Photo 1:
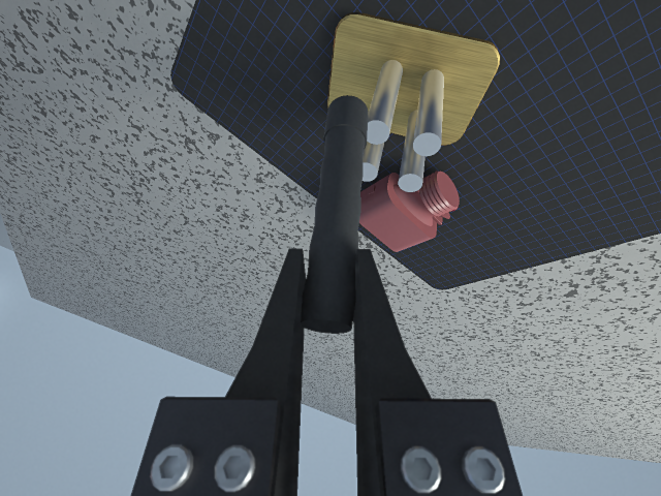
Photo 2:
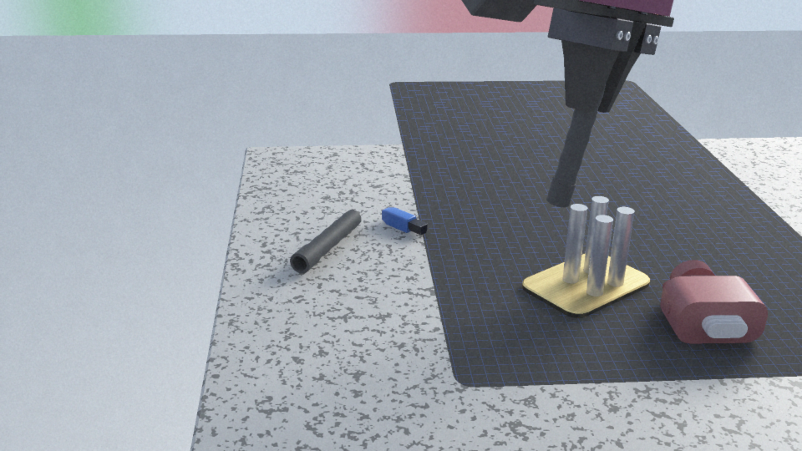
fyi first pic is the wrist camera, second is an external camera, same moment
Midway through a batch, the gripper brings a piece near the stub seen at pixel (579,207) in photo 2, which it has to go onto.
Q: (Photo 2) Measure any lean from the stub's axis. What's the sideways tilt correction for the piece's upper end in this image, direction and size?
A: Left, 10°
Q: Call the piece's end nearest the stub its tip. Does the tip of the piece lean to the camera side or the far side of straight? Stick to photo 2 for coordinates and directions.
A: It leans to the camera side, by 3°.
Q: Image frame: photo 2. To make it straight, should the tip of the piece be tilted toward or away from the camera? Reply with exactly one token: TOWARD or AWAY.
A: AWAY
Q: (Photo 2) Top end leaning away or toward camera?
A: away
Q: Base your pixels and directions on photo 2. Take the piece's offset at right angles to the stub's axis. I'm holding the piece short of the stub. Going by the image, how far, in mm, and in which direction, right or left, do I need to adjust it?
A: 13 mm, right
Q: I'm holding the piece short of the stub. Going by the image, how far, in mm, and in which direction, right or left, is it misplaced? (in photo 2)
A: 13 mm, left
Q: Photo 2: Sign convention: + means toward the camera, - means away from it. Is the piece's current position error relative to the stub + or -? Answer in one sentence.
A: The error is +.
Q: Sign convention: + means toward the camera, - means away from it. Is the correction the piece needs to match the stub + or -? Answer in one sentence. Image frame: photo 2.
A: The correction is -.
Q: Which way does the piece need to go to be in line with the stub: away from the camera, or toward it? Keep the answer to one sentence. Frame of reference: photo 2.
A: It needs to go away from the camera.
